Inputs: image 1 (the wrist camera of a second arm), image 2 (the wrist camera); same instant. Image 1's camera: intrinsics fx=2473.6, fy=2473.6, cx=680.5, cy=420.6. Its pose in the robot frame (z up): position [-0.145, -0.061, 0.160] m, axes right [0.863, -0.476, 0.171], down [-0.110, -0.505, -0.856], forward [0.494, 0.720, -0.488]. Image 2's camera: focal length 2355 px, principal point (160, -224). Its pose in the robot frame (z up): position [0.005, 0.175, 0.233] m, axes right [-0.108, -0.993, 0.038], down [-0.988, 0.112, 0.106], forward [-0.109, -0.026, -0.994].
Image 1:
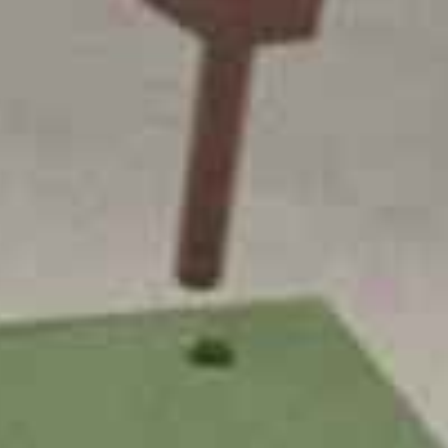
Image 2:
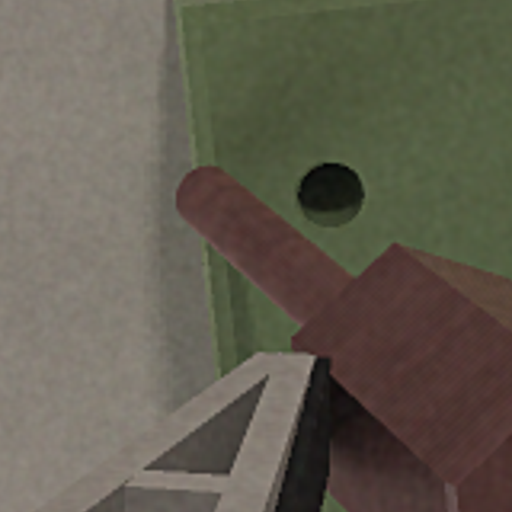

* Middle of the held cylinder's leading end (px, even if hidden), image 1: (197, 277)
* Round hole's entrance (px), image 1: (210, 351)
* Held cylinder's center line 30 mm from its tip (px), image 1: (225, 72)
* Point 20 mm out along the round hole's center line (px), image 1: (225, 183)
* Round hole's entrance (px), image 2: (331, 196)
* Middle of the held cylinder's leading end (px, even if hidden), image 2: (203, 194)
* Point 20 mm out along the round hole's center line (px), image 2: (358, 266)
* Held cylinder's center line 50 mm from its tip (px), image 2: (466, 422)
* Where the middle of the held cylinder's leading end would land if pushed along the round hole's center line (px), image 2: (201, 185)
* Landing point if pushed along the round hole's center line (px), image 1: (195, 299)

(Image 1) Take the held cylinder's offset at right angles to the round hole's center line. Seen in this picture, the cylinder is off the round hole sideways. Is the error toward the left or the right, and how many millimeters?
Toward the left, 2.0 mm

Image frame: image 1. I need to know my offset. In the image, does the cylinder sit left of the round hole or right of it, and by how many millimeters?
Left of it, 2.0 mm

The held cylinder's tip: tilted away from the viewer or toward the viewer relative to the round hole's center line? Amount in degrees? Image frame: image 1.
Away, 18°

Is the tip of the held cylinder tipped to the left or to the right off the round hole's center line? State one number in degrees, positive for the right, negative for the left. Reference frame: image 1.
-2

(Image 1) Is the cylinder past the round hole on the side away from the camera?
Yes

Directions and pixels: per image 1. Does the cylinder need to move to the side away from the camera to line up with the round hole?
No

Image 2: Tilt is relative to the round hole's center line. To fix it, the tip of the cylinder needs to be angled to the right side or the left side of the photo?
It needs to be angled to the right side.

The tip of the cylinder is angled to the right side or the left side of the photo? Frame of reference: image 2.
It is angled to the left side.
